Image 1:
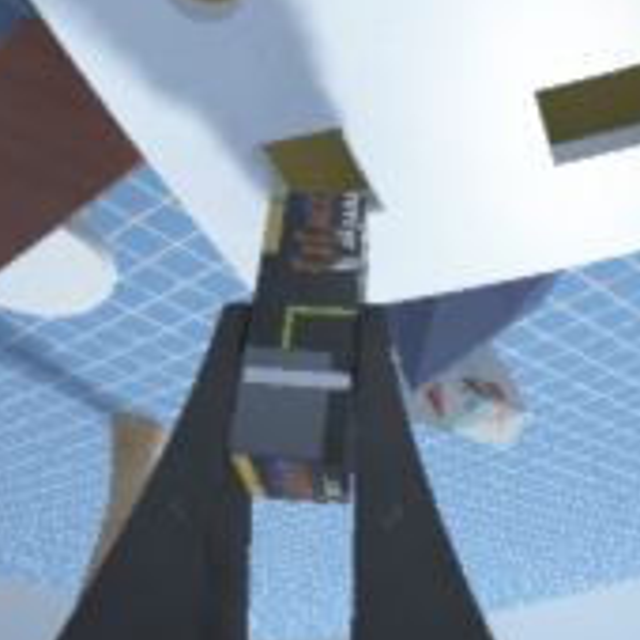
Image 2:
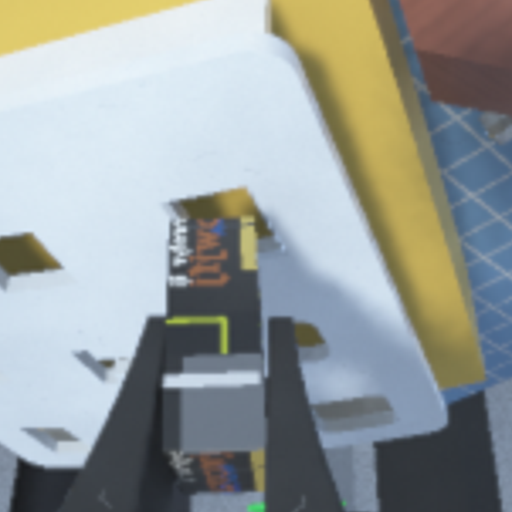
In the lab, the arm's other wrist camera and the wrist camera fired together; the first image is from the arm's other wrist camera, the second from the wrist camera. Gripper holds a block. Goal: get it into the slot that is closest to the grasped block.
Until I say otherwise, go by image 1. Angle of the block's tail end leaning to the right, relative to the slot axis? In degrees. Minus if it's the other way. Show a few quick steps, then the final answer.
Tip at (322, 228)
30 mm back along its center line: (301, 404)
If it were straight, that would be at (315, 403)
The difference has a component of 13.4 px to the left
At about 7.38 px/mm, that's 13.4 / 7.38 = 1.8 mm
Its tail end leans asin(1.8 / 30) = 3° that way, so its tip points to the right
Final answer: -3
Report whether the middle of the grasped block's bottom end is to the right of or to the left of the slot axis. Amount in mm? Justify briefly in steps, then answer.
Tip at (322, 228), slot at (316, 181)
Gap along the axis ≈ 6.9 mm
Pushed straight in, it lands at (324, 193)
Its miss has a component of 8.9 px to the right
Scale that way ≈ 6.26 px/mm
Offset = 8.9 / 6.26 = 1.4 mm
Final answer: 1.4 mm right
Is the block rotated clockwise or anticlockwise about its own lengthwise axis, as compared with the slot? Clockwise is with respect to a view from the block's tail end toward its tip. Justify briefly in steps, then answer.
Across its tip, its midline runs from (281, 226) to (364, 230)
Matched to the slot, that would run from (284, 232) to (362, 222)
So it's rolled about 17° clockwise
Final answer: clockwise
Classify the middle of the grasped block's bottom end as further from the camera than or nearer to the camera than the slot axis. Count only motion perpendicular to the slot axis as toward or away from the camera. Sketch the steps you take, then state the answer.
Image 1: tip at (322, 228), slot at (316, 181)
Image 2: tip at (216, 250), slot at (226, 230)
Let g be the gap along the axis, d the offset away from image 1's camera, and s the offset to the right in image 1
s ≈ 1.4 mm
In image 1 it looks 7.3 mm out along the axis: 0.79 g + 0.62 d = 7.3
In image 2 it looks 3.7 mm out along the axis: 0.8 g - 0.6 d + 0.01 s = 3.7
Solving: g = 6.9 mm, d = 3.0 mm
Final answer: further
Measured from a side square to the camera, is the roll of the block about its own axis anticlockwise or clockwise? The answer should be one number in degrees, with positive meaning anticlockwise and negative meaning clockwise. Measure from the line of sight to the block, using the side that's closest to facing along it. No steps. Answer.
8
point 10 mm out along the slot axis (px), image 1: (313, 232)
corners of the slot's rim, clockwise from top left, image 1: (247, 151), (338, 132), (379, 208), (296, 224)
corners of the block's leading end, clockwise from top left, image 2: (172, 220), (251, 216), (257, 277), (185, 281)
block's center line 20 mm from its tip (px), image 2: (218, 349)
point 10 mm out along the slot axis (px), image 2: (223, 275)
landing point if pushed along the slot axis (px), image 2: (218, 220)
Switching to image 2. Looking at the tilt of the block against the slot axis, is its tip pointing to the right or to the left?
left
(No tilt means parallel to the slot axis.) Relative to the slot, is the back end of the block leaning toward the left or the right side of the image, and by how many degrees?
Toward the right side, 3 degrees
